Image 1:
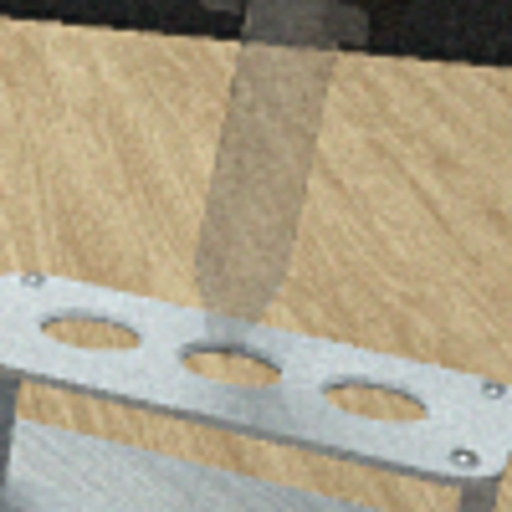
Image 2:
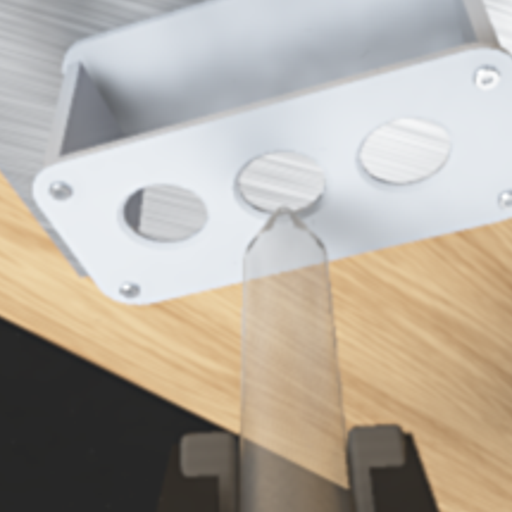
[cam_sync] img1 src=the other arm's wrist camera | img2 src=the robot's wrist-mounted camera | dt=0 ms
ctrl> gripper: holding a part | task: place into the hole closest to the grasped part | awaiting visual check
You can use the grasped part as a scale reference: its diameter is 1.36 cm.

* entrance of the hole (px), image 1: (232, 362)
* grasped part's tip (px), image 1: (222, 351)
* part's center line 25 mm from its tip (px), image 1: (258, 185)
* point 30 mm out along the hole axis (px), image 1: (263, 168)
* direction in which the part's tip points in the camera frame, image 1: [-0.21, 0.97, 0.10]
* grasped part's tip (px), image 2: (283, 213)
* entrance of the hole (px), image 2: (282, 188)
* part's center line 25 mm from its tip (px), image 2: (287, 316)
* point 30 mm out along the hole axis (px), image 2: (291, 330)
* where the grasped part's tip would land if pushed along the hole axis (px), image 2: (282, 202)
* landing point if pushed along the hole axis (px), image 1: (219, 368)

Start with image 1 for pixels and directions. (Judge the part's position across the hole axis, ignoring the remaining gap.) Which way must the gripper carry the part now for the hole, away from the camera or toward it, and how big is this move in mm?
Away from the camera, 3.2 mm.

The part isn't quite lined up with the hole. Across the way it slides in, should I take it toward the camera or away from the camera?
away

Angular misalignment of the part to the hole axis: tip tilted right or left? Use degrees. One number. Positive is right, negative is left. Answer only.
-3

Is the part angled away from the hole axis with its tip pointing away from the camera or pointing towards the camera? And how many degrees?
8° towards

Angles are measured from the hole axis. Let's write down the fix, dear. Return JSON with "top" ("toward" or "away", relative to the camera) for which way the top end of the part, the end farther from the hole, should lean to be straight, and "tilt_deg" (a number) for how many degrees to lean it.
{"top": "toward", "tilt_deg": 8}

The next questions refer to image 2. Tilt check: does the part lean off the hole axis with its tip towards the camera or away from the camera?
away
